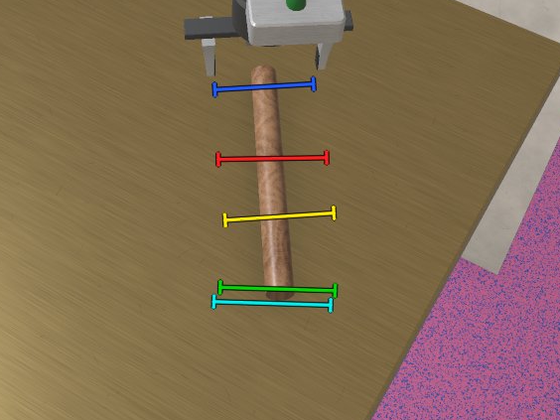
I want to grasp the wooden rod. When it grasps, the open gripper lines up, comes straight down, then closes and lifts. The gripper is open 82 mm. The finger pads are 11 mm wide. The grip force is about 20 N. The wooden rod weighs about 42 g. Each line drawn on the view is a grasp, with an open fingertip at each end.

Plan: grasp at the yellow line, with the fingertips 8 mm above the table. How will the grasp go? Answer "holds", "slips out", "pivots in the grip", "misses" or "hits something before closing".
holds
